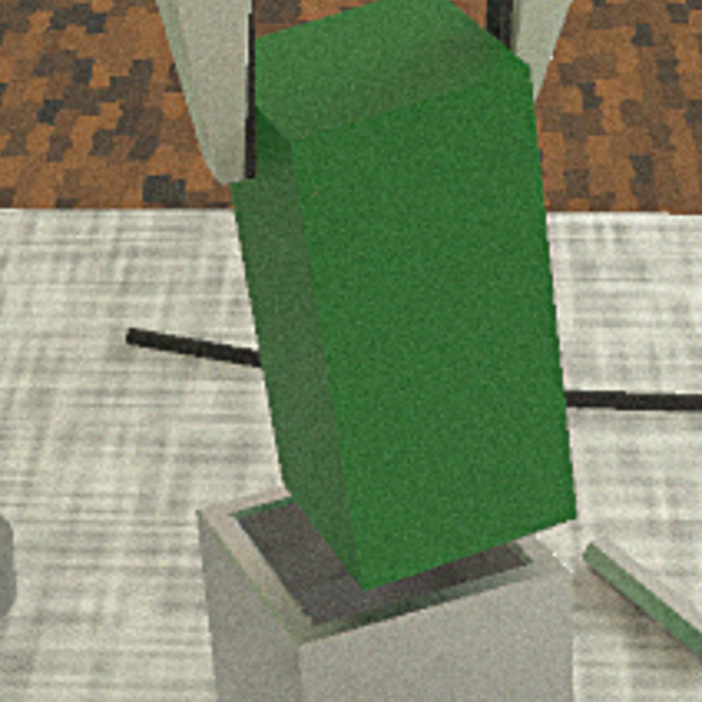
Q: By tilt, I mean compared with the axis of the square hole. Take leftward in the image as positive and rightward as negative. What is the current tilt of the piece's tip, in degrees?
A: -4°
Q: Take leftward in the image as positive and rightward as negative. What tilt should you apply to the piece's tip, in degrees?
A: 4°
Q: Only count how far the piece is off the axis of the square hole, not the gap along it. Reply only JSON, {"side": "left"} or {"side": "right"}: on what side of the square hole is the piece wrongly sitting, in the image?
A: {"side": "right"}
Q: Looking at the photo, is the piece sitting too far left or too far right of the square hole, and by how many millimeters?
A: Too far right, 6.5 mm
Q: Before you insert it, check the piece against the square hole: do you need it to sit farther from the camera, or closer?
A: Farther
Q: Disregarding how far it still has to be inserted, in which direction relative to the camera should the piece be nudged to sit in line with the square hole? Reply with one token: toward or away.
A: away
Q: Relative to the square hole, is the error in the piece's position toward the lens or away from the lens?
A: Toward the lens
